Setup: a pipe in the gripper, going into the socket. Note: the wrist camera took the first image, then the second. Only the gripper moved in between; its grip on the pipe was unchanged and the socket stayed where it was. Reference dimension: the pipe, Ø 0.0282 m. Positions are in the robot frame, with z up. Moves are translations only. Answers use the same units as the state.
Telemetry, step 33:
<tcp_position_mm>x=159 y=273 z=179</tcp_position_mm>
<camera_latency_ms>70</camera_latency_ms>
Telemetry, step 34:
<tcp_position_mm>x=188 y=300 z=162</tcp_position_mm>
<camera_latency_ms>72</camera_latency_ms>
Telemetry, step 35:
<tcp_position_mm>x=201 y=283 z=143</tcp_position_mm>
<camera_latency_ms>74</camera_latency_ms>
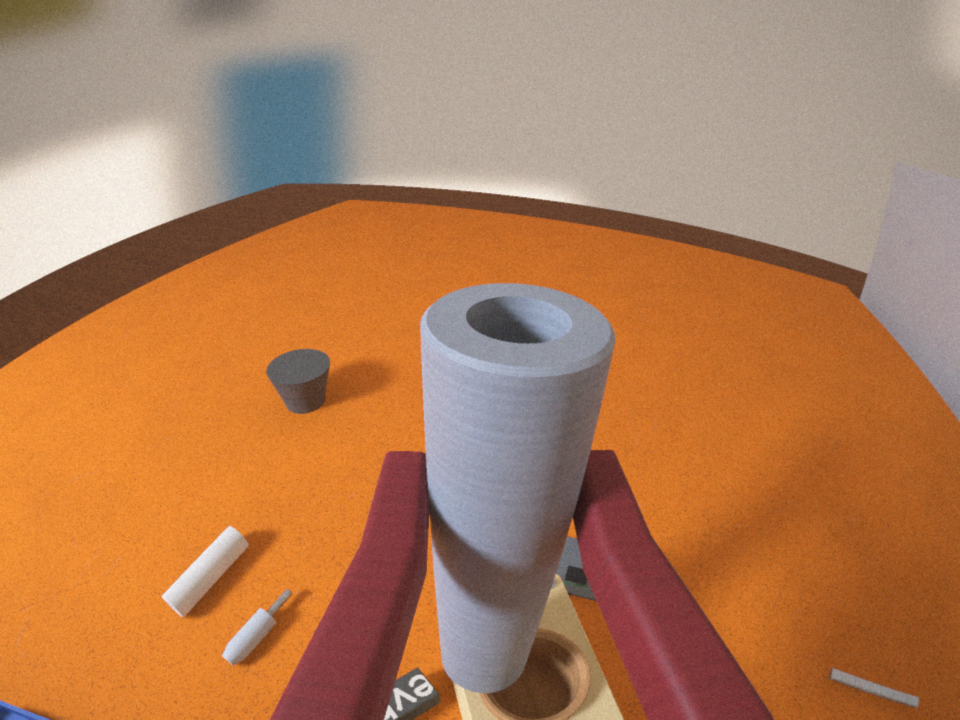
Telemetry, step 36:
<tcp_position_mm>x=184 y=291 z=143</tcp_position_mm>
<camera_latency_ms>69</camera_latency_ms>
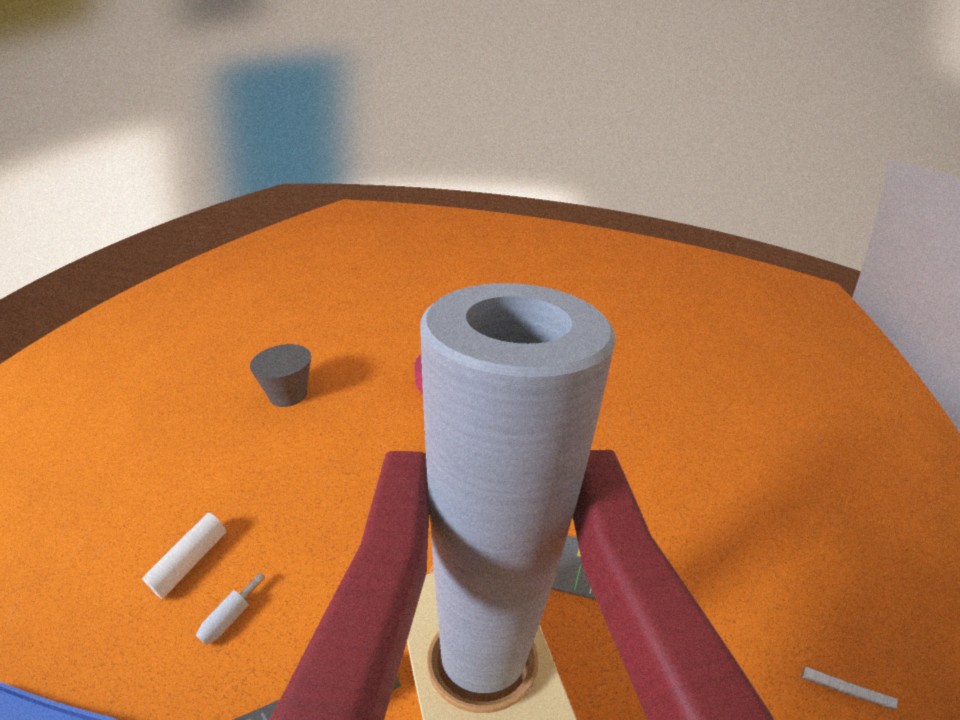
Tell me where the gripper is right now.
x=184 y=291 z=143
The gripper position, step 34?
x=188 y=300 z=162
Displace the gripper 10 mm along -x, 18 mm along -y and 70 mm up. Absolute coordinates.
x=174 y=273 z=213
